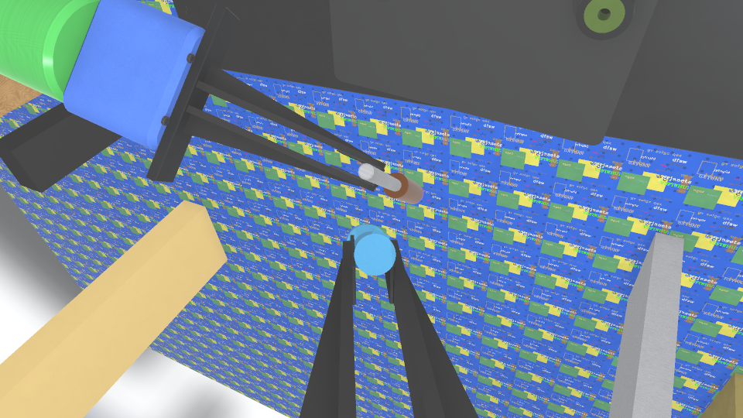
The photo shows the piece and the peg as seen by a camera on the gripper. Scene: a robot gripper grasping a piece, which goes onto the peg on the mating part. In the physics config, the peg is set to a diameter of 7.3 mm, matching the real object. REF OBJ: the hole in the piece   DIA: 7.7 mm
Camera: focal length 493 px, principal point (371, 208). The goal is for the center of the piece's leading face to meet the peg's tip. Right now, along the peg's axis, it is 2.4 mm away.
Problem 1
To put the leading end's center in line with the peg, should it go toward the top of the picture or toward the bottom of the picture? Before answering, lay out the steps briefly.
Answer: Leading end at (364, 242), peg at (365, 171)
Gap along the axis ≈ 2.4 mm
Pushed straight on, it lands at (366, 242)
Its miss has a component of 71.0 px toward the bottom of the picture
Scale that way ≈ 2.25 px/mm
Offset = 71.0 / 2.25 = 31.6 mm
=> up

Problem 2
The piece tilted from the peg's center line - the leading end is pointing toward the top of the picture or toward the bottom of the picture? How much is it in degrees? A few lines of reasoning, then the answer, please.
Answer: Leading end at (364, 242)
50 mm back along its center line: (370, 249)
If it were straight, that would be at (328, 246)
The difference has a component of 2.7 px toward the bottom of the picture
At about 2.97 px/mm, that's 2.7 / 2.97 = 0.9 mm
Its tail end leans asin(0.9 / 50) = 1° that way, so its leading end points toward the top of the picture
=> 1° up

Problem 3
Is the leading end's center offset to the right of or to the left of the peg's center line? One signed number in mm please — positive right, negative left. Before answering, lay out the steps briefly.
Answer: Leading end at (364, 242), peg at (365, 171)
Gap along the axis ≈ 2.4 mm
Pushed straight on, it lands at (366, 242)
Its miss has a component of 0.6 px right
Scale that way ≈ 2.19 px/mm
Offset = 0.6 / 2.19 = 0.3 mm
=> 0.3

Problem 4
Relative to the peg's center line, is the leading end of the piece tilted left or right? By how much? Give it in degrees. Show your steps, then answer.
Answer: Leading end at (364, 242)
50 mm back along its center line: (370, 249)
If it were straight, that would be at (328, 246)
The difference has a component of 40.1 px right
At about 2.85 px/mm, that's 40.1 / 2.85 = 14.1 mm
Its tail end leans asin(14.1 / 50) = 16° that way, so its leading end points left
=> 16° left
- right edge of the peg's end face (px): (372, 171)
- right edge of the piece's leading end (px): (383, 242)
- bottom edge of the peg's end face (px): (365, 178)
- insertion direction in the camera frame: [0.23, 0.04, 0.97]
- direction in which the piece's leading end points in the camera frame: [-0.05, 0.02, 1.00]
